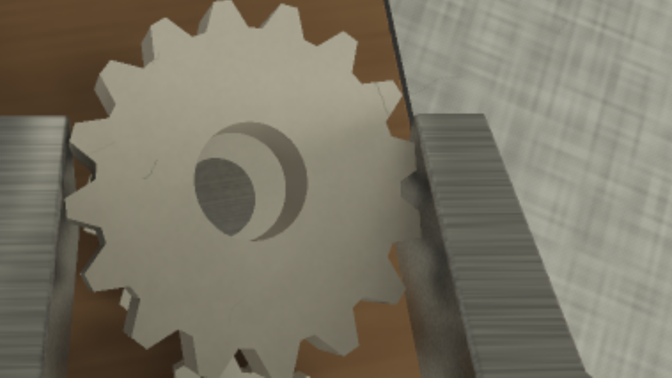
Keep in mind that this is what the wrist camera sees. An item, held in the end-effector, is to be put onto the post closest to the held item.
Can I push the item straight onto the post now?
No. Tilt the item's tail end 5° left, pivoting on its leading end. Then guide it straight on.
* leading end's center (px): (233,187)
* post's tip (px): (216,198)

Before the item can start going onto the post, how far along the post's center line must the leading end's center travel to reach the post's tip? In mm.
Unclear when looking along the axis: about 23 to 39 mm. A look from the side would settle it.
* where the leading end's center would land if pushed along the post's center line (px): (215,201)
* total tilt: 5°
